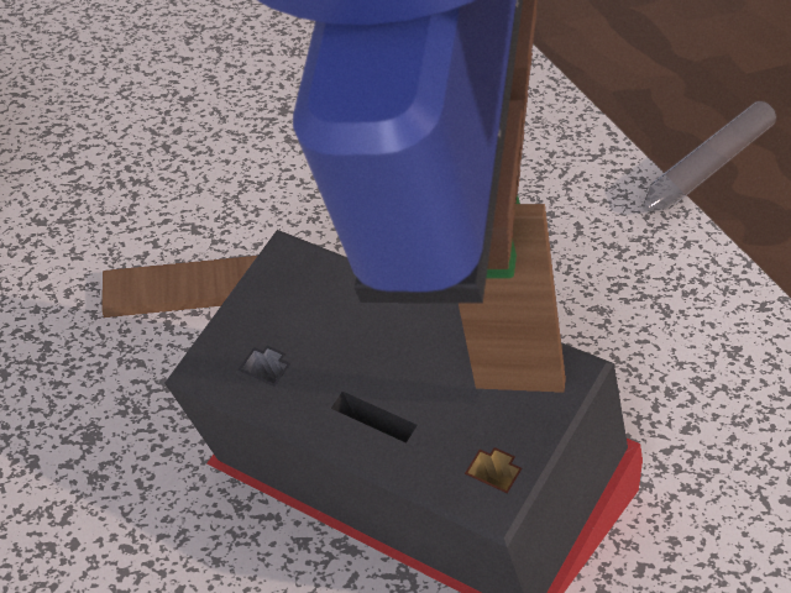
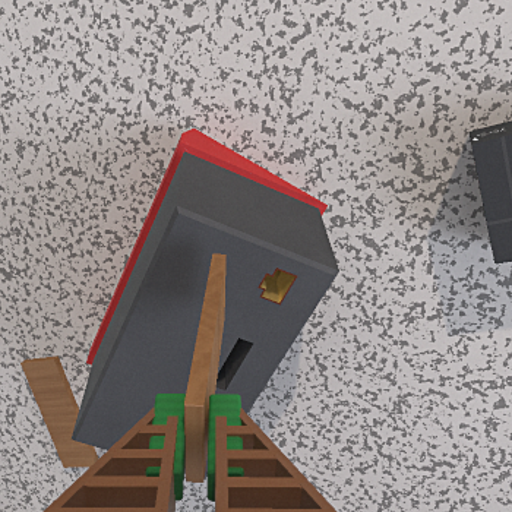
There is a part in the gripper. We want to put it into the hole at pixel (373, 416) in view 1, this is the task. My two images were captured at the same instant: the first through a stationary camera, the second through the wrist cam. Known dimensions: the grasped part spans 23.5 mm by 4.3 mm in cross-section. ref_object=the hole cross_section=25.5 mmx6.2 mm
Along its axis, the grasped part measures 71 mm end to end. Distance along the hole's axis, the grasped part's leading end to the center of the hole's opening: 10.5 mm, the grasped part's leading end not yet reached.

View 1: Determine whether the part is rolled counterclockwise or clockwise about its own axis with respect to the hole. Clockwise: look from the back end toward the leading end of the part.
Counterclockwise
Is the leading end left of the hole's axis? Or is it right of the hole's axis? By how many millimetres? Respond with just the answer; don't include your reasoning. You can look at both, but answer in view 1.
40.5 mm right
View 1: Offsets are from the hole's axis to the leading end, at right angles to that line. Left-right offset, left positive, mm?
-40.5 mm
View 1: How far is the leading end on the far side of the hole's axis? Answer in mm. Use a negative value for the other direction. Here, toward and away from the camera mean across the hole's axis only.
-12.9
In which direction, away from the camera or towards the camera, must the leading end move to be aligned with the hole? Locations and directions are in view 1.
Away
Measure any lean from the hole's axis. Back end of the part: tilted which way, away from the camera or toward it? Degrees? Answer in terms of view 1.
Away from the camera, 3°
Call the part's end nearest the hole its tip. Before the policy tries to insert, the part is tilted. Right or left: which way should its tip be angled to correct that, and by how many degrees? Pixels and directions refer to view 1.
Right, 4 degrees
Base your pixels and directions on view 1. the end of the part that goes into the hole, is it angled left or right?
left
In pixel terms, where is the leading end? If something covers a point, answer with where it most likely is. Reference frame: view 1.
[520, 384]
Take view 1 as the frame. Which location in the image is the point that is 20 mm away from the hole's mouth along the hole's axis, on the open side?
[356, 380]
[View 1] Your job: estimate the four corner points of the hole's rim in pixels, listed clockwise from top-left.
[342, 391], [417, 425], [406, 443], [330, 408]
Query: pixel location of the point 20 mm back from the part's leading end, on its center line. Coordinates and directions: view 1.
[513, 340]
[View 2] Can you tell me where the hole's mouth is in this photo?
[231, 365]
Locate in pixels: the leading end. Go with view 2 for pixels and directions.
[218, 285]
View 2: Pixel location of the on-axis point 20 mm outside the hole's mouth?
[232, 402]
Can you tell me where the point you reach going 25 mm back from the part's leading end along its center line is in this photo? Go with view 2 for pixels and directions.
[212, 329]
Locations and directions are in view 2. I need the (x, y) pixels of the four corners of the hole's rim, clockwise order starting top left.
[238, 337], [253, 343], [225, 390], [210, 385]
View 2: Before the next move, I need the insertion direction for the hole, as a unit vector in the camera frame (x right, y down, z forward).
[-0.01, -0.52, 0.85]
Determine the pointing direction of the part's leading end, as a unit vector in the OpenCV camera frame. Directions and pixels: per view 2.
[0.07, -0.48, 0.87]
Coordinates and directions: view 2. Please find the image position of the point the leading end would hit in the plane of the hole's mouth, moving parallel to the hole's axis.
[218, 269]
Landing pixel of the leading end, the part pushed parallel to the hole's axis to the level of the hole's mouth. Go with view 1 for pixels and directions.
[525, 403]
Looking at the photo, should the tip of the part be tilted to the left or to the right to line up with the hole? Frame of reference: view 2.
To the left.
